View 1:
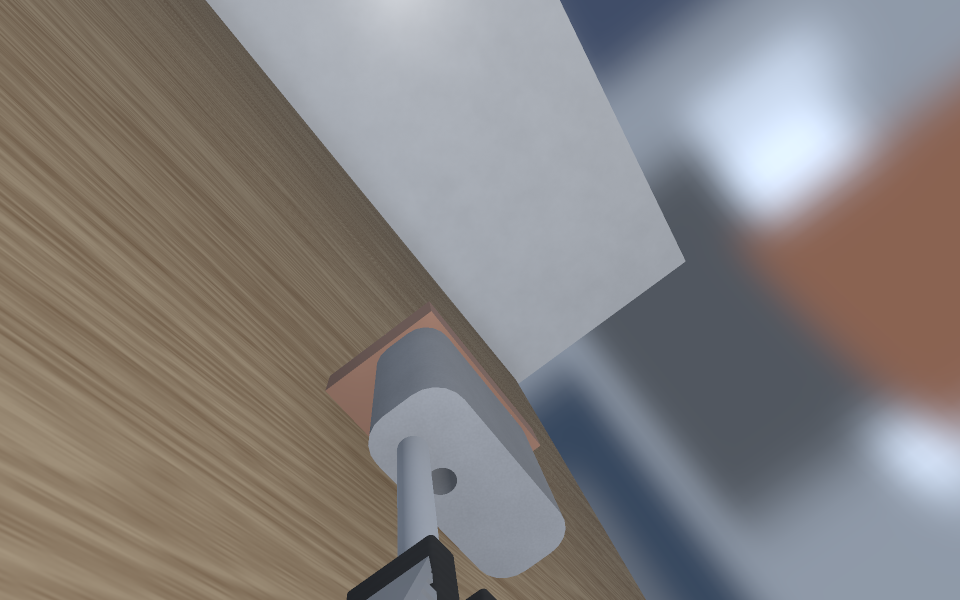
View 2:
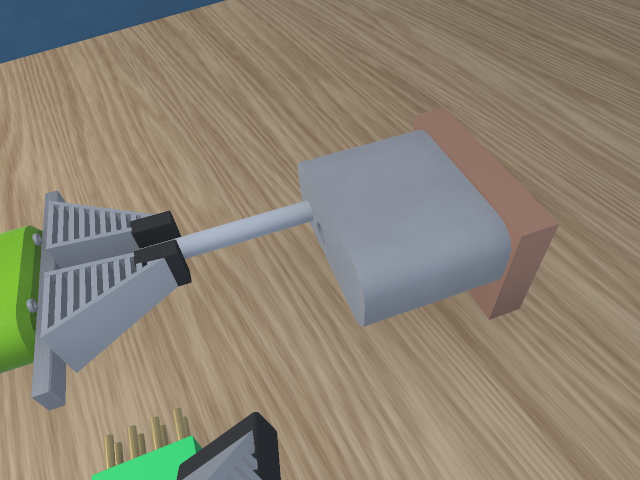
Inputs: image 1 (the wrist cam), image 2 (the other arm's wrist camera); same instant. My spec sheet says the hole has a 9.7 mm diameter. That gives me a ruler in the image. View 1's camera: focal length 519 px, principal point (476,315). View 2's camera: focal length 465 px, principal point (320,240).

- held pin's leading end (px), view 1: (412,449)
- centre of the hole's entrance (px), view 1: (441,481)
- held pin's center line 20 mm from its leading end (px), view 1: (415,490)
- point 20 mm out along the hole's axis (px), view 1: (447,524)
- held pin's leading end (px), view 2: (309,210)
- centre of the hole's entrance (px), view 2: (321,233)
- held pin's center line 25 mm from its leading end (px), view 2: (255,226)
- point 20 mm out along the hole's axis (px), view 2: (275,247)
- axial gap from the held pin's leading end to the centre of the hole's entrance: 0 mm
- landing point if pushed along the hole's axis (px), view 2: (310,210)
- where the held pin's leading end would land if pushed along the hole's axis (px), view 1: (412,449)
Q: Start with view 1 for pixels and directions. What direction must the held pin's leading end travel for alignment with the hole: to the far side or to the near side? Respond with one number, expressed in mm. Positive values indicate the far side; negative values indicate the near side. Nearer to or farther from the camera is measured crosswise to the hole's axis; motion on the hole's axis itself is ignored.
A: +12
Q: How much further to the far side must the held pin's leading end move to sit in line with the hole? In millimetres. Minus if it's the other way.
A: +12
